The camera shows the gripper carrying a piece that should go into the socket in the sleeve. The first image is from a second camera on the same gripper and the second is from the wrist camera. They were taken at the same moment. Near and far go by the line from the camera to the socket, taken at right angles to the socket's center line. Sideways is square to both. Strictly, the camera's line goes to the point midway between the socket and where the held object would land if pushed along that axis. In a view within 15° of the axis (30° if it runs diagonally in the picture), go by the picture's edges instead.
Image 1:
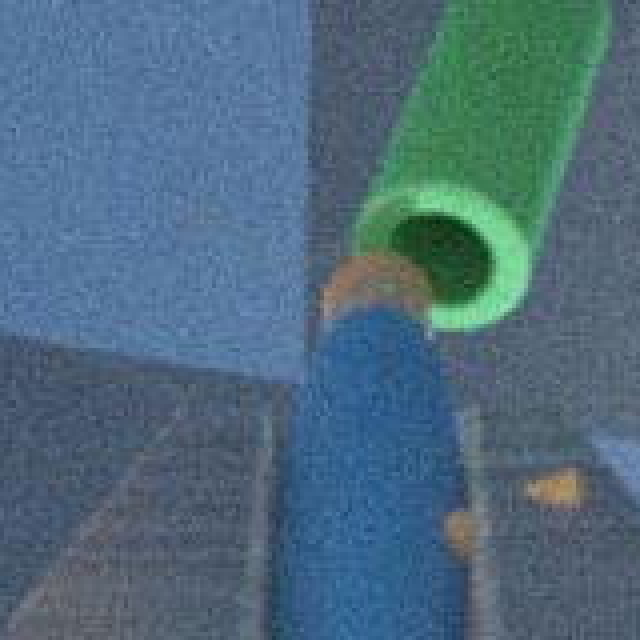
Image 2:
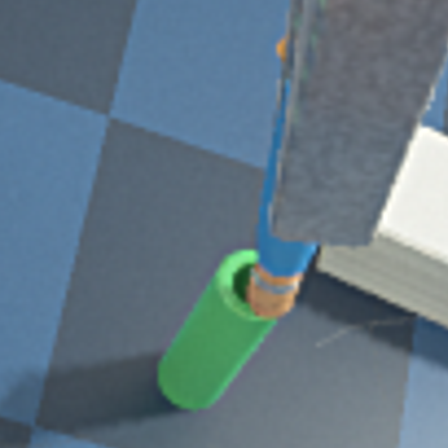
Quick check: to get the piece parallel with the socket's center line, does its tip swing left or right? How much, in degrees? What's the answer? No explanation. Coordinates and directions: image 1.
9 deg right
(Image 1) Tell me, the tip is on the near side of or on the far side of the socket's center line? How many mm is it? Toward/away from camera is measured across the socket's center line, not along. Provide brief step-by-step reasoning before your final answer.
Image 1: tip at (378, 285), socket at (438, 260)
Image 2: tip at (267, 306), socket at (255, 283)
Let g be the gap along the axis, d the offset away from image 1's camera, and s the offset to the right in image 1
s ≈ -2.3 mm
In image 1 it looks 2.2 mm out along the axis: 0.61 g + 0.79 d + 0.01 s = 2.2
In image 2 it looks 2.5 mm across the axis (right is positive): 1.0 d - 0.1 s = 2.5
Solving: g = 0.7 mm, d = 2.3 mm
Answer: 2.3 mm to the far side
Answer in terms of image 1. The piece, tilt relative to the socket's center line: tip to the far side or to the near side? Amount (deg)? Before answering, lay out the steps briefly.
If it were straight, the piece would be seen about 39° from end-on
It's seen about 26° from end-on
Its tail end leans 39 - 26 = 13° to the near side, so its tip points to the far side
Answer: 13 deg to the far side
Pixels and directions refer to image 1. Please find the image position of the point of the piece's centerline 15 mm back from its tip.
(374, 439)
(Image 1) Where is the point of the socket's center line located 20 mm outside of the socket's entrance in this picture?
(337, 531)
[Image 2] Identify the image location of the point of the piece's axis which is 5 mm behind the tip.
(276, 273)
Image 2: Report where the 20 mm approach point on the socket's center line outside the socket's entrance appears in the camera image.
(327, 179)
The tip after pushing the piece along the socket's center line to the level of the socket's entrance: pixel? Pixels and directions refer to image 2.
(265, 309)
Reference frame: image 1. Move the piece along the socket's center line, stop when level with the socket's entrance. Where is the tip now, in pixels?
(381, 278)
